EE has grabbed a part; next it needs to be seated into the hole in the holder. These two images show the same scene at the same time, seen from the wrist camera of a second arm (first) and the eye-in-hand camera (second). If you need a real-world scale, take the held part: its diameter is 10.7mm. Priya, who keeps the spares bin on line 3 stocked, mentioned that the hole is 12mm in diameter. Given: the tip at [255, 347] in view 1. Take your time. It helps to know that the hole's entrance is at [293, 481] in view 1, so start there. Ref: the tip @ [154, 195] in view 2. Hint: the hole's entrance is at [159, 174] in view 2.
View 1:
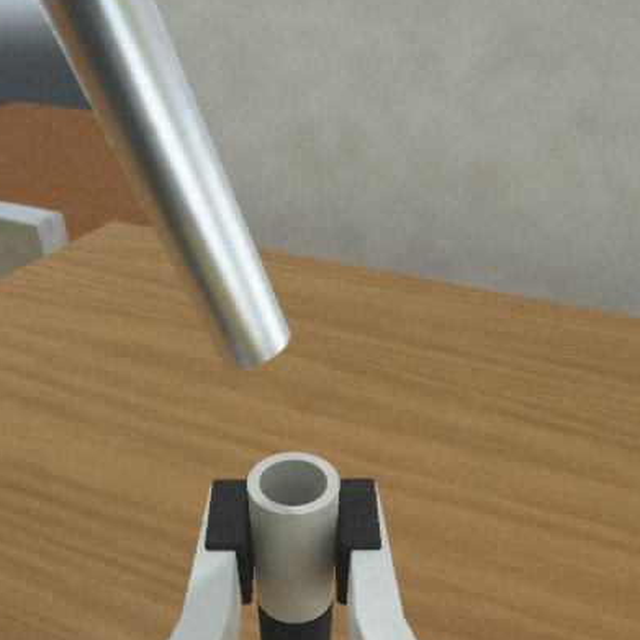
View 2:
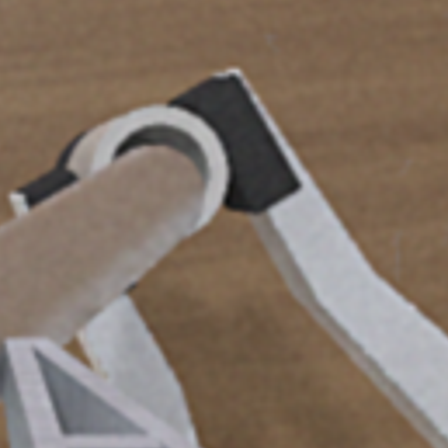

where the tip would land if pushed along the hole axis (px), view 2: [123, 198]
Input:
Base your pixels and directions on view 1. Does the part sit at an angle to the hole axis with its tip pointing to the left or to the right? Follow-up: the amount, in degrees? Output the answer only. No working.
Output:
20 degrees right
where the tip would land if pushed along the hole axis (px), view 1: [263, 483]
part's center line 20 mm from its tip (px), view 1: [191, 207]
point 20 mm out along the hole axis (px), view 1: [291, 384]
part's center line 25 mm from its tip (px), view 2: [106, 230]
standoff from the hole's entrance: 26.5 mm
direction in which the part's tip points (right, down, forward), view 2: [0.31, -0.16, 0.94]
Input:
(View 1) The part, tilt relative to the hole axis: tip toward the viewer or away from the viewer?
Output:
toward
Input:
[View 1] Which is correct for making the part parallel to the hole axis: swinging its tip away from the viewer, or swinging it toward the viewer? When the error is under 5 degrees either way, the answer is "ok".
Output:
ok
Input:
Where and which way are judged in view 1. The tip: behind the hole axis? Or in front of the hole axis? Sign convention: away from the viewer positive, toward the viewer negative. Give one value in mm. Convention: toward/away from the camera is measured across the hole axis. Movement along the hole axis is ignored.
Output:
-0.1
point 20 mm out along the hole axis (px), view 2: [185, 169]
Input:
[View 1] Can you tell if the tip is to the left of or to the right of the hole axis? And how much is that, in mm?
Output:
5.2 mm left
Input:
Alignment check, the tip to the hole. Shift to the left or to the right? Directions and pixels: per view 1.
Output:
right
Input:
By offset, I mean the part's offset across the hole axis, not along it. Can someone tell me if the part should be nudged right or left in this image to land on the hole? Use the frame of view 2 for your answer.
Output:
It should be nudged right.
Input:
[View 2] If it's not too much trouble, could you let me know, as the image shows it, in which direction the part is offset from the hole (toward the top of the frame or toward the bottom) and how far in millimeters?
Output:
Toward the bottom of the frame, 2.9 mm
